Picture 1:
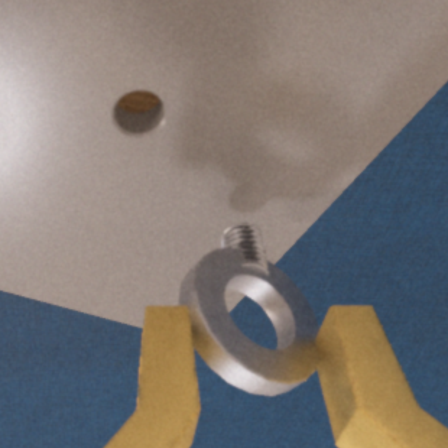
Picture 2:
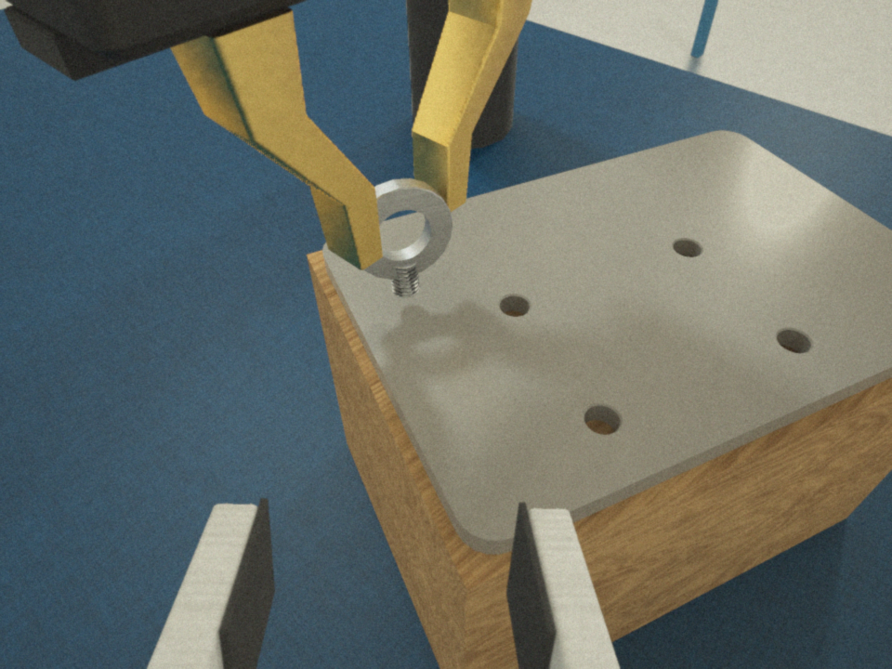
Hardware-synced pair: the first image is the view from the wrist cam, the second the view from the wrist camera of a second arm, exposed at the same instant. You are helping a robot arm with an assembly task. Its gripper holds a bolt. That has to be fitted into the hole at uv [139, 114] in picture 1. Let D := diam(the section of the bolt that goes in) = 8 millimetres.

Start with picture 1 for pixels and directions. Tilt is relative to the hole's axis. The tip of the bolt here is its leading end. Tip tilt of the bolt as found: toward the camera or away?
As found, the tip is tilted 3° toward the camera.
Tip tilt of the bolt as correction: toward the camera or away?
As correction, the tip should be tilted 3° away from the camera.
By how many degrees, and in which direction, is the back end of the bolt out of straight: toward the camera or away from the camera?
3°, away from the camera
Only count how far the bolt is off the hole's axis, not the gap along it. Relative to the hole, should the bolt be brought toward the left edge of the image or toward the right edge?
It should be brought toward the left edge.
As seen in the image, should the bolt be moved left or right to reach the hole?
Left
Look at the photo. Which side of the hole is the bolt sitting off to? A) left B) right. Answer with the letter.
B
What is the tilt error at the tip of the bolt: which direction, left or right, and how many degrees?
Right, 3°
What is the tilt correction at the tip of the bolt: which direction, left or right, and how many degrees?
Left, 3°
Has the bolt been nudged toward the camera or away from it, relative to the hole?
Away from it
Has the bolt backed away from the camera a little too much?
Yes
